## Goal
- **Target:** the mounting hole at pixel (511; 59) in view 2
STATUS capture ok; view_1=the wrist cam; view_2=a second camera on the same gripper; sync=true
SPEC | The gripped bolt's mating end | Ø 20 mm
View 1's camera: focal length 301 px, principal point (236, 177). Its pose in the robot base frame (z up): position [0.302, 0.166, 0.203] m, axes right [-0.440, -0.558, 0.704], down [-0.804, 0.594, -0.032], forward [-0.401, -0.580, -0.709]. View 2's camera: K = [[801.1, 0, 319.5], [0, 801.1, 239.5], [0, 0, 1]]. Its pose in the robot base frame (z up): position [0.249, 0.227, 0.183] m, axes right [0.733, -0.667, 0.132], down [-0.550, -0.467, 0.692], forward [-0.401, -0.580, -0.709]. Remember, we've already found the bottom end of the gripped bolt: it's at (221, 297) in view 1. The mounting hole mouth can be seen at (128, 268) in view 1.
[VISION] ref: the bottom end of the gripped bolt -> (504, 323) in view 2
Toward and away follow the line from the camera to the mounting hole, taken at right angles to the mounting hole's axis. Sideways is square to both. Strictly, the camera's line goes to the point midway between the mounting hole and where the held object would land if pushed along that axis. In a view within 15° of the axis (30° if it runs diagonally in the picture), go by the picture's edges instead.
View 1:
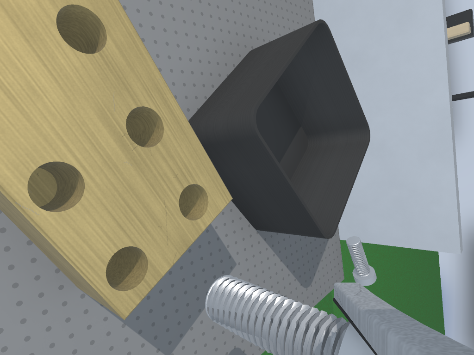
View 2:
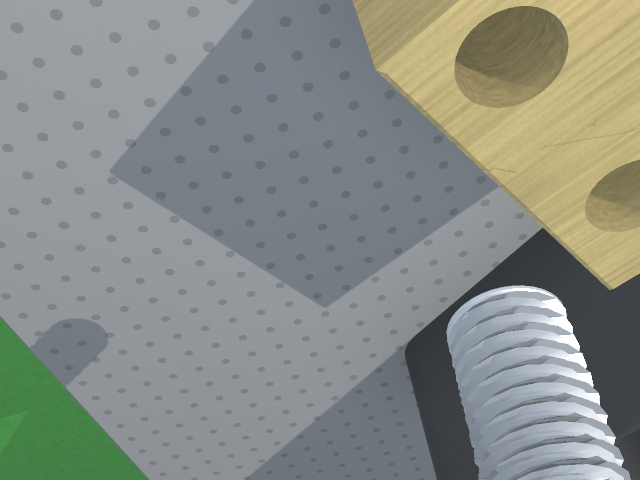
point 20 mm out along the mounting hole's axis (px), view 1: (149, 277)
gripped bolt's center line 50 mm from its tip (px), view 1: (328, 347)
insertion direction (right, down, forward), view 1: [-0.70, 0.03, 0.71]
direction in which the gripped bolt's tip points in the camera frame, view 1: [-0.70, -0.03, 0.71]
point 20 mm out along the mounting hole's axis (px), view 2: (549, 127)
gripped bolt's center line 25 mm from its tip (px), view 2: (546, 461)
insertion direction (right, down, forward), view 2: [-0.13, -0.69, 0.71]
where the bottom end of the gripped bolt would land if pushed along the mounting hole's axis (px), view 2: (448, 176)
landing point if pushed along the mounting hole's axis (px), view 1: (173, 279)
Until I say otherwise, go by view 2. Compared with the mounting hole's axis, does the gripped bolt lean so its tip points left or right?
right
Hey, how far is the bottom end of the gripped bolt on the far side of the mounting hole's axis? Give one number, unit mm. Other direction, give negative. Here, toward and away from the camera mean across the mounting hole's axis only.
18.9
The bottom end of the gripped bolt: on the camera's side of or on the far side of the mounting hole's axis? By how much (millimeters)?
far side, 18.9 mm
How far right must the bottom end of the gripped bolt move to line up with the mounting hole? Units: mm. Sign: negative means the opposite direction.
19.0
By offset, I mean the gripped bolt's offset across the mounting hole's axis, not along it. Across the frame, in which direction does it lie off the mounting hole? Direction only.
left
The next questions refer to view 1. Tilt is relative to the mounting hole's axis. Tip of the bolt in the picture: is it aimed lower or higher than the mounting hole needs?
higher
